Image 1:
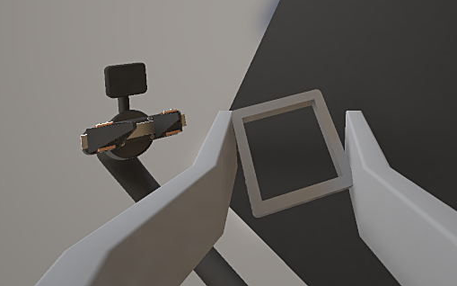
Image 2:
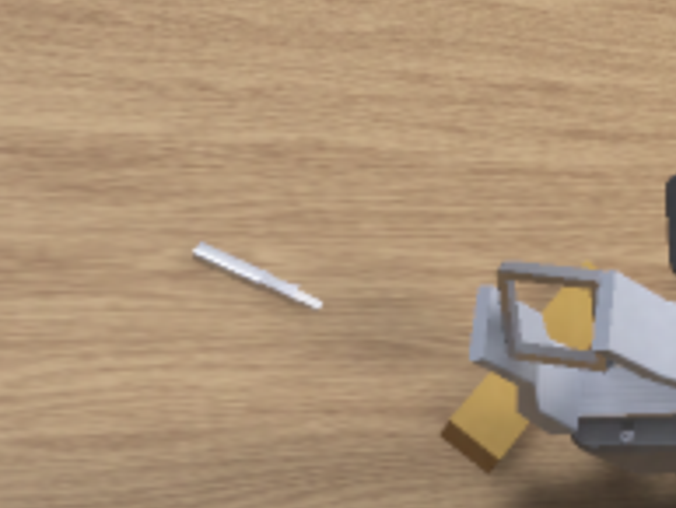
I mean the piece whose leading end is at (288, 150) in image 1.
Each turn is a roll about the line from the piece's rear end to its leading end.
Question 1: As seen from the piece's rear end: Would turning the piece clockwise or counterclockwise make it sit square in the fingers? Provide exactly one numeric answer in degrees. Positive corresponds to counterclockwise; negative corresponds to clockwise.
-17
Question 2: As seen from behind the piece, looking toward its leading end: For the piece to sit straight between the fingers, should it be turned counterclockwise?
no
